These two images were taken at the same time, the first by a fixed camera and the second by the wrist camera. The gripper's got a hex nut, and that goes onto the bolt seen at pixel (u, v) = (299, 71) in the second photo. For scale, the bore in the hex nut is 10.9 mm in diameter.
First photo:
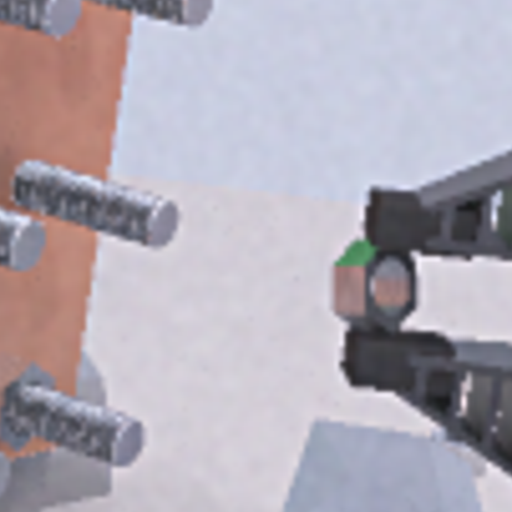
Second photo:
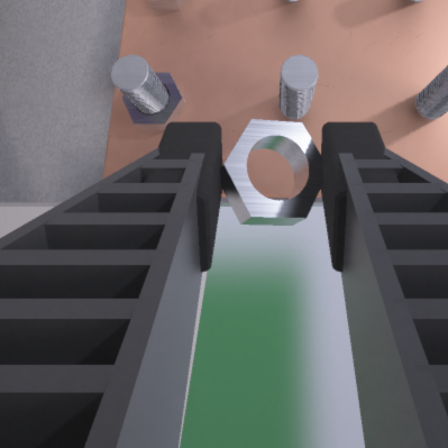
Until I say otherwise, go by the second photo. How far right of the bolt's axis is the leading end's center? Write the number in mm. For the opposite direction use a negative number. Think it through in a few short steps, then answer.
Leading end at [265, 178], bolt at [299, 71]
Gap along the axis ≈ 27.3 mm
Pushed straight on, it lands at [267, 190]
Its miss has a component of 33.7 px left
Scale that way ≈ 4.08 px/mm
Offset = 33.7 / 4.08 = 8.3 mm
Answer: -8.3
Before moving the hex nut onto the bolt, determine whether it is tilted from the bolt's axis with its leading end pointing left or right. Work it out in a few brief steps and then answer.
Leading end at [265, 178]
10 mm back along its center line: [280, 164]
If it were straight, that would be at [265, 172]
The difference has a component of 15.6 px right
At about 6.05 px/mm, that's 15.6 / 6.05 = 2.6 mm
Its tail end leans asin(2.6 / 10) = 15° that way, so its leading end points left
Answer: left
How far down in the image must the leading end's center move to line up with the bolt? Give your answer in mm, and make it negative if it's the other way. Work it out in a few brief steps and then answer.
Leading end at [265, 178], bolt at [299, 71]
Gap along the axis ≈ 27.3 mm
Pushed straight on, it lands at [267, 190]
Its miss has a component of 118.6 px down in the image
Scale that way ≈ 4.11 px/mm
Offset = 118.6 / 4.11 = 28.9 mm
Answer: -28.9
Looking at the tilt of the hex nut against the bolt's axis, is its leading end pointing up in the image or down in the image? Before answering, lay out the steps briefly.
Leading end at [265, 178]
10 mm back along its center line: [280, 164]
If it were straight, that would be at [265, 172]
The difference has a component of 7.8 px up in the image
At about 6.29 px/mm, that's 7.8 / 6.29 = 1.2 mm
Its tail end leans asin(1.2 / 10) = 7° that way, so its leading end points down in the image
Answer: down
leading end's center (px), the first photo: [357, 285]
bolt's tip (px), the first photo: [164, 224]
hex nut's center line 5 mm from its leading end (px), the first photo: [377, 285]
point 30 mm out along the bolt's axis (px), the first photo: [292, 263]
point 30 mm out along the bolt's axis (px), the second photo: [307, 26]
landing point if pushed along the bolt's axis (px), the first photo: [244, 251]
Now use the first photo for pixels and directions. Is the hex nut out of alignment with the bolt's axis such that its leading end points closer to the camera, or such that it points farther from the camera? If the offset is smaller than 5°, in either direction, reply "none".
farther
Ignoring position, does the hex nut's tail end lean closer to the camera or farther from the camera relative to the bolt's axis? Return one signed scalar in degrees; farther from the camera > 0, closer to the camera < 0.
-11
